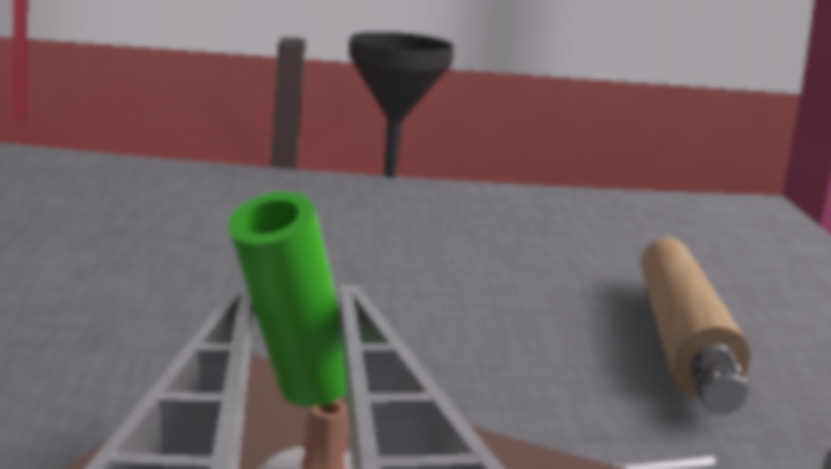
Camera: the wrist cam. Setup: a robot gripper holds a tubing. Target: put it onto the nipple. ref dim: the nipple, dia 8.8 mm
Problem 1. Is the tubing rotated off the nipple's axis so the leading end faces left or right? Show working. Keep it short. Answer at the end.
Leading end at [316, 380]
30 mm back along its center line: [281, 254]
If it were straight, that would be at [330, 230]
The difference has a component of 45.3 px left
At about 5.98 px/mm, that's 45.3 / 5.98 = 7.6 mm
Its tail end leans asin(7.6 / 30) = 15° that way, so its leading end points right
Final answer: right

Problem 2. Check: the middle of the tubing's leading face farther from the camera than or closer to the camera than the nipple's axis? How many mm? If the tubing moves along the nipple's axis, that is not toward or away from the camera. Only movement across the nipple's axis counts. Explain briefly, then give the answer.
Leading end at [316, 380], nipple at [329, 407]
Gap along the axis ≈ 7.4 mm
Pushed straight on, it lands at [313, 413]
Its miss has a component of 7.2 px closer to the camera
Scale that way ≈ 2.84 px/mm
Offset = 7.2 / 2.84 = 2.5 mm
Final answer: closer, 2.5 mm

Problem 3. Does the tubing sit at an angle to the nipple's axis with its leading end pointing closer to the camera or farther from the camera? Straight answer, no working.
farther

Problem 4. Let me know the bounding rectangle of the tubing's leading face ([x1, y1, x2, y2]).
[279, 353, 355, 408]

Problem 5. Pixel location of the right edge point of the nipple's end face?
[347, 409]

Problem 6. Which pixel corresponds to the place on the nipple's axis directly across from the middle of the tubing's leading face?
[332, 374]

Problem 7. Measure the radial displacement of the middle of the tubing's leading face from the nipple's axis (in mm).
3.7 mm

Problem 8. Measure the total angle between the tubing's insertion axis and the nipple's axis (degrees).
21 degrees
